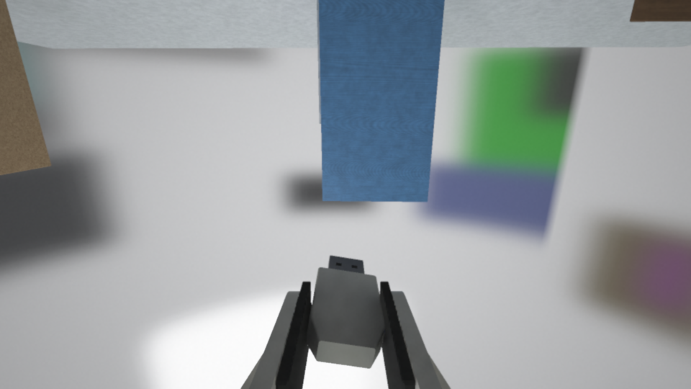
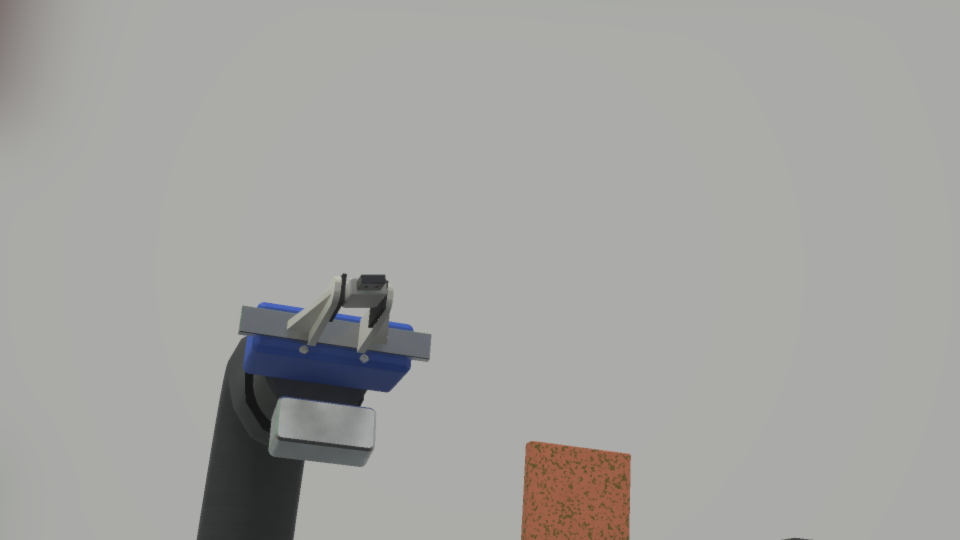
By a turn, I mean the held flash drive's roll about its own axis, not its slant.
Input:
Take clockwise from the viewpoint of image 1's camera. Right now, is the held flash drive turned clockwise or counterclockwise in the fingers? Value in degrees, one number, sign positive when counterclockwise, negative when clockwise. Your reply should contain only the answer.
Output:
-10
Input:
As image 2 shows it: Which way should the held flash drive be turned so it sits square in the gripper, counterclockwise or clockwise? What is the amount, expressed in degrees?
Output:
clockwise, 10°
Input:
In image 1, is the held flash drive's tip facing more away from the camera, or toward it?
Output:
away
